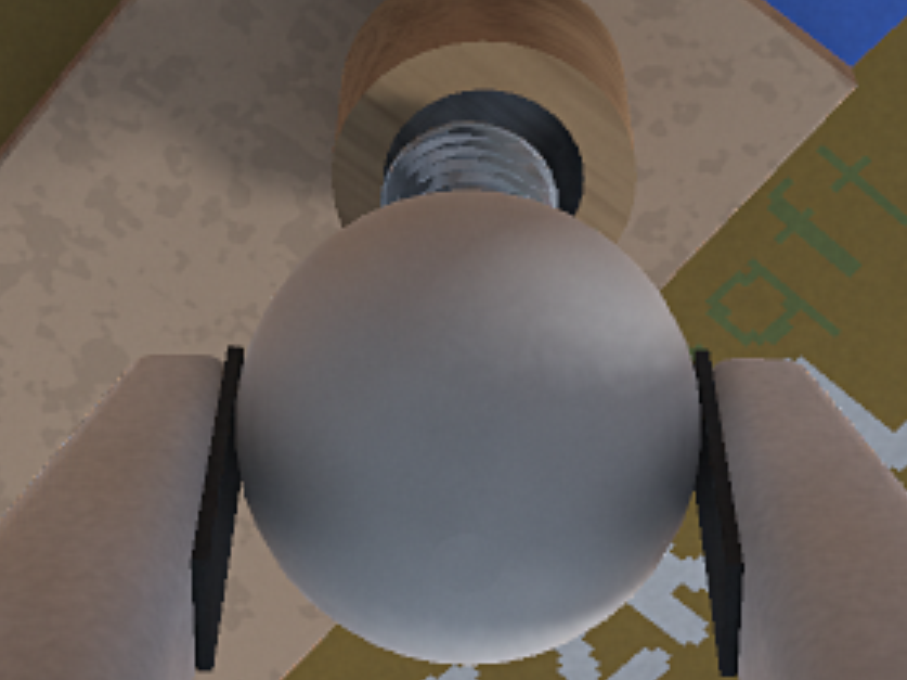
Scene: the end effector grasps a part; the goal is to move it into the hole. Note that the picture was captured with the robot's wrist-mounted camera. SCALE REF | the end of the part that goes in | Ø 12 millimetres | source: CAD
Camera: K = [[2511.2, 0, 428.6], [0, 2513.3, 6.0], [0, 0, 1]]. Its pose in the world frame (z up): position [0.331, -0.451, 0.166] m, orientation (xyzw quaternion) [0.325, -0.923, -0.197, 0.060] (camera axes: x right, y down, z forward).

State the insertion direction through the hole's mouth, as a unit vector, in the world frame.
[0.00, 0.00, -1.00]
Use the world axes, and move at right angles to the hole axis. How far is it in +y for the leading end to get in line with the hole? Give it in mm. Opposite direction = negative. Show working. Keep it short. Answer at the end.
Move right ≈ 1.0 mm, along [-0.78, -0.63, 0.00]
Move away from the camera ≈ -0.6 mm, along [-0.63, 0.78, 0.00]
y: 1.0 × -0.63 + -0.6 × 0.78 = -1.1 mm
Final answer: -1.1
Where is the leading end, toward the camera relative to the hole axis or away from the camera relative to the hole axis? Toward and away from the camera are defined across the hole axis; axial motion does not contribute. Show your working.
Leading end at (469, 196), hole at (483, 180)
Gap along the axis ≈ 1.1 mm
Pushed straight in, it lands at (469, 188)
Its miss has a component of 8.2 px away from the camera
Scale that way ≈ 13.24 px/mm
Offset = 8.2 / 13.24 = 0.6 mm
Final answer: Away
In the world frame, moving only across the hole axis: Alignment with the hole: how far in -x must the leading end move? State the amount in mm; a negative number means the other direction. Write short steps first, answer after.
Move right ≈ 1.0 mm, along [-0.78, -0.63, 0.00]
Move away from the camera ≈ -0.6 mm, along [-0.63, 0.78, 0.00]
x: 1.0 × -0.78 + -0.6 × -0.63 = -0.4 mm
Final answer: +0.4
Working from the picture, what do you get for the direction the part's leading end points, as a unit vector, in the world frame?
[0.00, 0.00, -1.00]
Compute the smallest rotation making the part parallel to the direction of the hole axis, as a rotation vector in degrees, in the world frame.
[0, 0, 0]
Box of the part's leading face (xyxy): [383, 118, 555, 271]
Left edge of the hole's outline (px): (383, 180)
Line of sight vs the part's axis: 28°
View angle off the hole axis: 28°
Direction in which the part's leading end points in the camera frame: [0.02, -0.40, 0.92]
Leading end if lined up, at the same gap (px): (483, 187)
